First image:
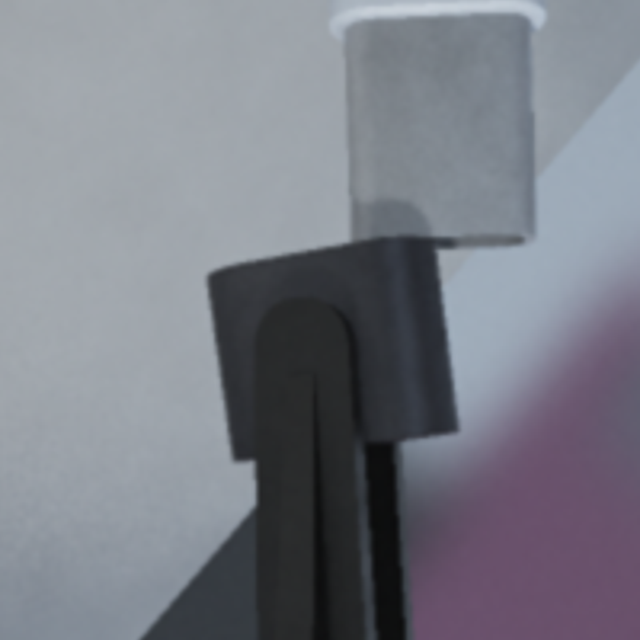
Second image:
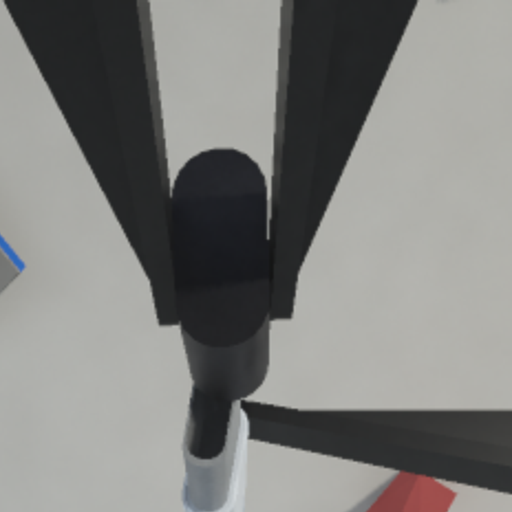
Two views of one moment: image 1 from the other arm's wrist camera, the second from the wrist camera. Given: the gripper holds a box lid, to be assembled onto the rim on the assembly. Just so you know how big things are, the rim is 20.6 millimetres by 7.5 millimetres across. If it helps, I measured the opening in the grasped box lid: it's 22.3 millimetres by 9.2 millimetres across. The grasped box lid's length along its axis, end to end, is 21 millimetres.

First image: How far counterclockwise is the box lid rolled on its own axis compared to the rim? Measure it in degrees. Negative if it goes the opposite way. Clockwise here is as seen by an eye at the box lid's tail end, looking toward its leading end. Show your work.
Across its leading end, its midline runs from [211, 279] to [434, 239]
Matched to the rim, that would run from [204, 276] to [436, 243]
So it's rolled about 12° counterclockwise
Answer: 12
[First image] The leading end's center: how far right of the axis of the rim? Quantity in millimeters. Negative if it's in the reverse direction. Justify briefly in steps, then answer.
Leading end at [320, 259], rim at [443, 243]
Gap along the axis ≈ 1.3 mm
Pushed straight on, it lands at [319, 247]
Its miss has a component of 124.1 px left
Scale that way ≈ 8.97 px/mm
Offset = 124.1 / 8.97 = 13.8 mm
Answer: -13.8
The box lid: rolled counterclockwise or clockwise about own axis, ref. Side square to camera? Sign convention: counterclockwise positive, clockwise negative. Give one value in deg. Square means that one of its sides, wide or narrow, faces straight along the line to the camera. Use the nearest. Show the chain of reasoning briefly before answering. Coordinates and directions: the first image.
Across its leading end, its midline runs from [211, 279] to [434, 239]
Square to the camera, that would run from [203, 274] to [436, 245]
So it's rolled about 16° counterclockwise
Answer: 16
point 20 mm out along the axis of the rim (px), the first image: [449, 423]
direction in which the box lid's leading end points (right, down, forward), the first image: [-0.13, -0.99, -0.09]
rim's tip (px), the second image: [211, 405]
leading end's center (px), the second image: [227, 319]
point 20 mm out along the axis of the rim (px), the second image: [208, 341]
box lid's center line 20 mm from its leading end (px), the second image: [221, 252]
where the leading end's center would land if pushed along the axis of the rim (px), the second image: [227, 323]
